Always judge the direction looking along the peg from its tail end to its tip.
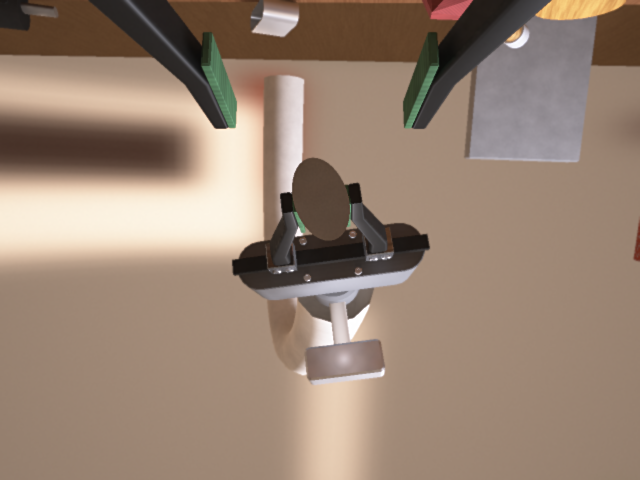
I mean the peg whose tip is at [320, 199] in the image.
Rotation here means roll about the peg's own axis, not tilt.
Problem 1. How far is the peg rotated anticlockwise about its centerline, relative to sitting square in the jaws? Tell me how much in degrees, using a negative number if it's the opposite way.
-11
